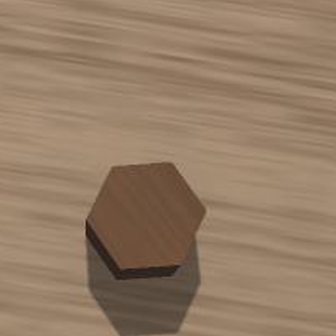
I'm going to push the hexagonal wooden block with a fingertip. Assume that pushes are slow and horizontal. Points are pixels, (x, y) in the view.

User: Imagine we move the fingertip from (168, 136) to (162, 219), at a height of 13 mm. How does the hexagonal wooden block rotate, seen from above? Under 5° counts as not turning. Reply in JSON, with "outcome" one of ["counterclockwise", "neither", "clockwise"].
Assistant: {"outcome": "clockwise"}
